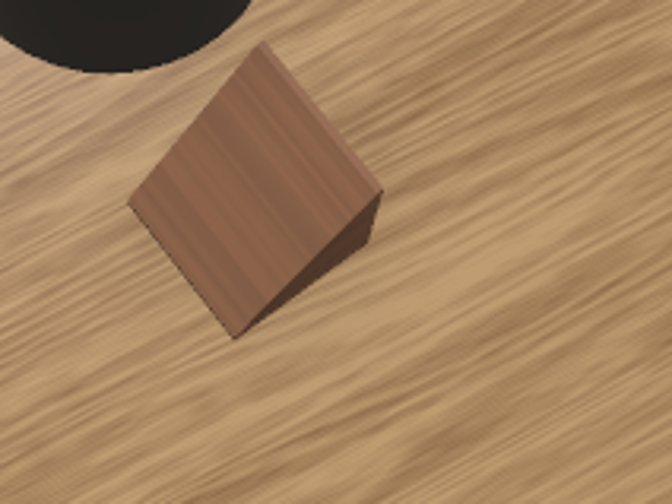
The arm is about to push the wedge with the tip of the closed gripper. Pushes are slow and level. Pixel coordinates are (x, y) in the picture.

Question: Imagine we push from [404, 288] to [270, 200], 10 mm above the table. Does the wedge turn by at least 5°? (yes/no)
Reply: no

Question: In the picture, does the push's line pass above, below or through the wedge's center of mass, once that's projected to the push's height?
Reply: Through it

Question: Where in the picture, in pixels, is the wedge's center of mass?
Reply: [267, 191]

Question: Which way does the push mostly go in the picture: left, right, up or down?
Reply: left
